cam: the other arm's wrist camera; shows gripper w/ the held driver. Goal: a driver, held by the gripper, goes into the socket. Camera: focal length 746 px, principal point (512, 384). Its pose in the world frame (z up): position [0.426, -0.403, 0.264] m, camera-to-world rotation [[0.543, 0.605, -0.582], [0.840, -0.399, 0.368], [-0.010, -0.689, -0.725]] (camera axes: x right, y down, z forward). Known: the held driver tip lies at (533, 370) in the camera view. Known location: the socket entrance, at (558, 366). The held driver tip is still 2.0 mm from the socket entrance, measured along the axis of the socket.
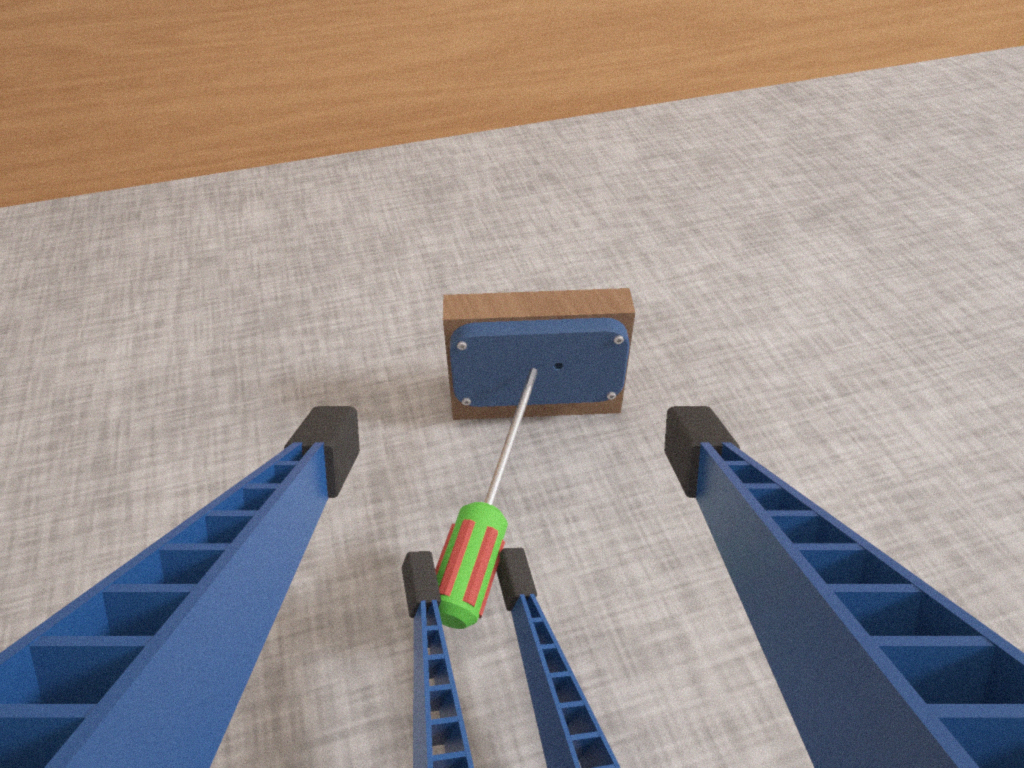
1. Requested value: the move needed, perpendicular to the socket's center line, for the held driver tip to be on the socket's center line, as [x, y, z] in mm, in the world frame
[5.5, 9.4, -0.1]

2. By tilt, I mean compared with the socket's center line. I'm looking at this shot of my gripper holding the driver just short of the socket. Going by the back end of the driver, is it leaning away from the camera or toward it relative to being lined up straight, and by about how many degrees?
Away from the camera, 4°

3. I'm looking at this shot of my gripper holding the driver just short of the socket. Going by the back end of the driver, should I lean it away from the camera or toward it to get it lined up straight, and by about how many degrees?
Toward the camera, 4°

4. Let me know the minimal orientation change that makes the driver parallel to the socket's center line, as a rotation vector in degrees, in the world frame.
[-3, -5, 19]

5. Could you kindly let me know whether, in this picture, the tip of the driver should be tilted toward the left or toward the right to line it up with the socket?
The tip should be tilted toward the left.

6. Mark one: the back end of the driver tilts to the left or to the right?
left

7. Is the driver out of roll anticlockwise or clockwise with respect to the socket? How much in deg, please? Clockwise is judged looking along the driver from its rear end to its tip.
Can't tell exactly from this view: somewhere between 32° clockwise and 8° anticlockwise. I'd look again from closer, or from another side.

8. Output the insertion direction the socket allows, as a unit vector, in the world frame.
[-0.86, 0.50, 0.00]

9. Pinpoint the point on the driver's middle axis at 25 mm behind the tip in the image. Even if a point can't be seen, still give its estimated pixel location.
(518, 415)

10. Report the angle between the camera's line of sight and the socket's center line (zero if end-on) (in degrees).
45

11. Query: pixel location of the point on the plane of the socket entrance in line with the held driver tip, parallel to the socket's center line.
(533, 367)
